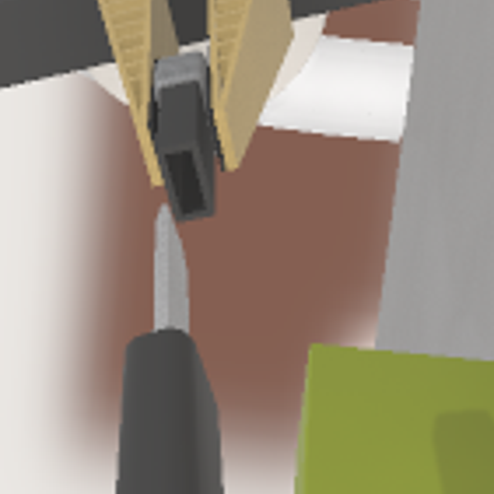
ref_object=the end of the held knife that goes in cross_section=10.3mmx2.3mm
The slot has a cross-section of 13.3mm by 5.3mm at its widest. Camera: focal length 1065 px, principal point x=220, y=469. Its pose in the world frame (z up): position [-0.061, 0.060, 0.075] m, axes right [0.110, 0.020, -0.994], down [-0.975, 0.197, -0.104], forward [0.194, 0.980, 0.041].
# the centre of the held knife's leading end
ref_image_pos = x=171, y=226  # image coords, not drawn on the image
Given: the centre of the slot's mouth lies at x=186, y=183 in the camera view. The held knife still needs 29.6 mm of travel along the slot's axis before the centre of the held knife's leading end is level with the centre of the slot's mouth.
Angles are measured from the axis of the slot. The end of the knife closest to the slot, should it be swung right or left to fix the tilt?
It should be swung right.
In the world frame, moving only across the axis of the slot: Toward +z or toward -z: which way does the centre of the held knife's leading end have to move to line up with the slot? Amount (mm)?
2 mm -z
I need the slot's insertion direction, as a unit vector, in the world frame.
[0.80, 0.60, 0.11]
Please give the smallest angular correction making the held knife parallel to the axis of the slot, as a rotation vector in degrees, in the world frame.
[-1, 1, -4]
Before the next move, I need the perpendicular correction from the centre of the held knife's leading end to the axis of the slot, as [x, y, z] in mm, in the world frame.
[-3.9, 5.6, -2.2]
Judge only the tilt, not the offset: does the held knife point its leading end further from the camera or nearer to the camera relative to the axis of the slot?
further
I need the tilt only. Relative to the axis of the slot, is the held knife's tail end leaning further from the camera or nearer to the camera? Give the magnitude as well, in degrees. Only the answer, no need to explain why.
3.8° nearer
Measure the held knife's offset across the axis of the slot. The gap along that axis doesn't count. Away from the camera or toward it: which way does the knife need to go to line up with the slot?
away
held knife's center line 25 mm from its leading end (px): x=172, y=297
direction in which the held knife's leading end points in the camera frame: [-0.04, -0.62, 0.78]
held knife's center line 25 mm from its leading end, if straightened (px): x=167, y=306
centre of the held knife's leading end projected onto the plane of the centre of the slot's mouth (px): x=175, y=149
